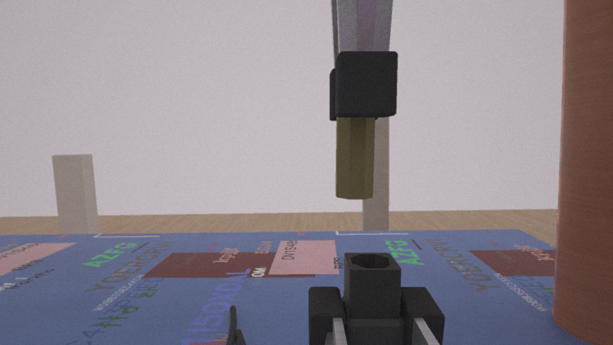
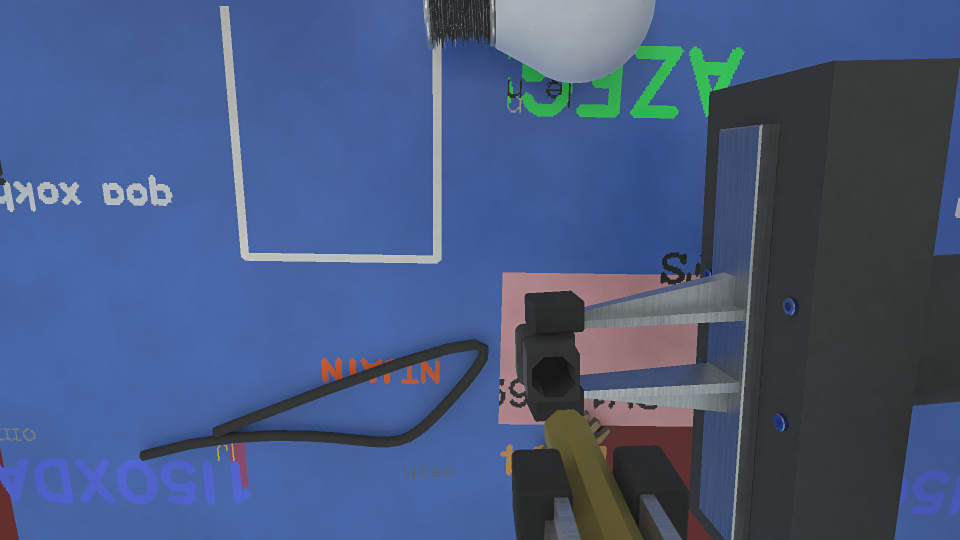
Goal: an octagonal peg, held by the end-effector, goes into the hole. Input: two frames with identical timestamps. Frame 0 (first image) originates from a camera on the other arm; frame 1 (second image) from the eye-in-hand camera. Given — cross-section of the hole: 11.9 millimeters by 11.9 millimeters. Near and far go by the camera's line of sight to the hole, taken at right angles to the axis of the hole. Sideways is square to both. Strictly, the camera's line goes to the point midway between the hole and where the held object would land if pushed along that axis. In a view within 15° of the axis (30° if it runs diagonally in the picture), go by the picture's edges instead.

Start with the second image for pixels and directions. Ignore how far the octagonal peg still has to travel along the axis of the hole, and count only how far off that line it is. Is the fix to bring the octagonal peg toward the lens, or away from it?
Toward the lens, 5.3 mm.
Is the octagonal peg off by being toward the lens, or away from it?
Away from the lens, 5.3 mm.
